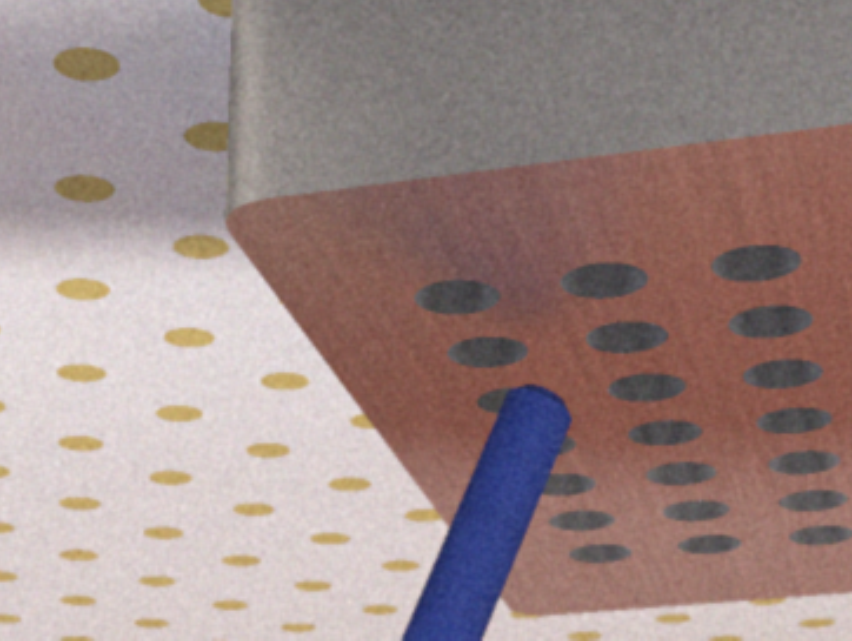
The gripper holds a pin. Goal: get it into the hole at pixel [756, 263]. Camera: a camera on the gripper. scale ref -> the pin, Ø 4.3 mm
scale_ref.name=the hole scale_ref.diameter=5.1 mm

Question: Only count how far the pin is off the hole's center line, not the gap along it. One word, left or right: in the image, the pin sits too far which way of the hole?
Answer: left
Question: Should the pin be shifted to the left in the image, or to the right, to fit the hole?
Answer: It should be shifted to the right.
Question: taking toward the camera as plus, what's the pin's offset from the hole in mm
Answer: -10.4 mm
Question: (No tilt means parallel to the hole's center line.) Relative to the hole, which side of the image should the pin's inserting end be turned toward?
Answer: Left
